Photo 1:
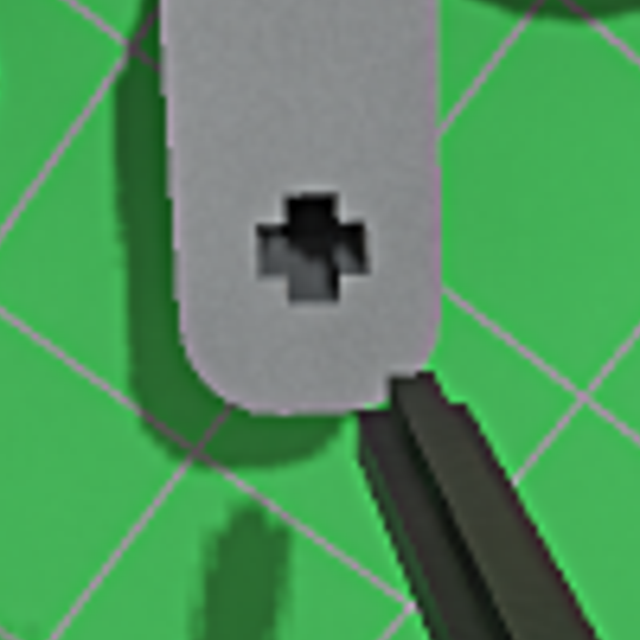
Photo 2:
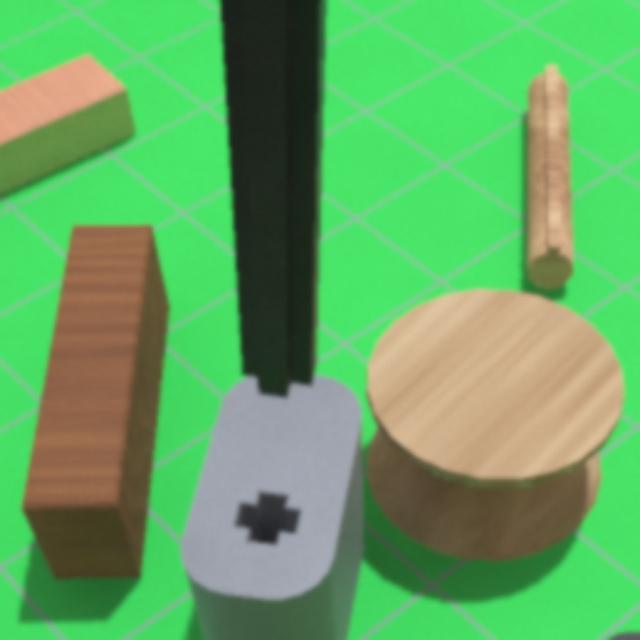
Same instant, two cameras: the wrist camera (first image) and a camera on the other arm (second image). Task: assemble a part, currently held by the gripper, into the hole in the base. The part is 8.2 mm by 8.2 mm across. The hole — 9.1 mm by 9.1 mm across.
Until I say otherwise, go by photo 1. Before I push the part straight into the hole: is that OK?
No. Swing the part's tail end 4.1° to the left, pivoting on its tip. Move the part 6 mm to the left and 4 mm toward the top of the picture. Then push it straight in.
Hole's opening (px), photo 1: [312, 250]
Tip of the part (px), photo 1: [410, 428]
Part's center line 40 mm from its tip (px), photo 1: [510, 637]
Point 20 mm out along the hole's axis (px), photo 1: [322, 313]
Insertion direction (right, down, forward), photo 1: [-0.04, -0.47, 0.88]
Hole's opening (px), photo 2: [267, 517]
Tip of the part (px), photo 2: [279, 370]
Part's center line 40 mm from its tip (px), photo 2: [274, 14]
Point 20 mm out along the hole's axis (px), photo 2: [253, 423]
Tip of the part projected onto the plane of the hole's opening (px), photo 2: [299, 548]
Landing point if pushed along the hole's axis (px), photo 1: [380, 303]
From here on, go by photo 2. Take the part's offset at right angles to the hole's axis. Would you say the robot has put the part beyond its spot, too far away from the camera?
No
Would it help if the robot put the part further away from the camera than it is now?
Yes
